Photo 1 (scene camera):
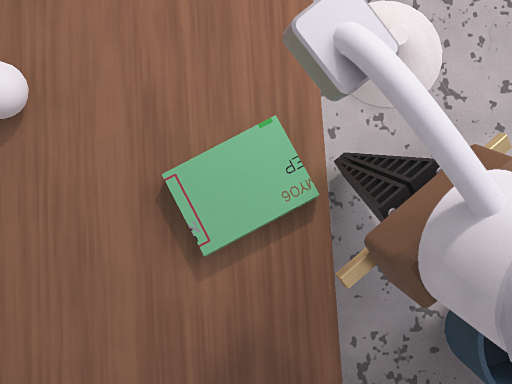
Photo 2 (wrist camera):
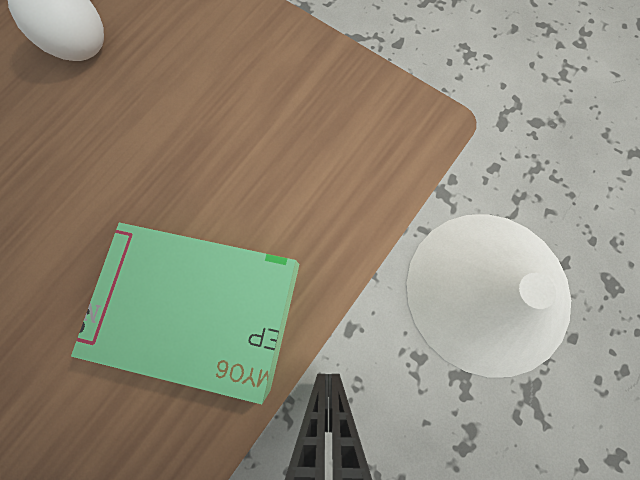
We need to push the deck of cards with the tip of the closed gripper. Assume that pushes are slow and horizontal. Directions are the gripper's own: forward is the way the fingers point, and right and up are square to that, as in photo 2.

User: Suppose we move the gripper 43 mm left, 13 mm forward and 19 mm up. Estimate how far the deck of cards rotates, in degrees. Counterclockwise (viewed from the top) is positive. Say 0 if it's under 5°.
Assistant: 0
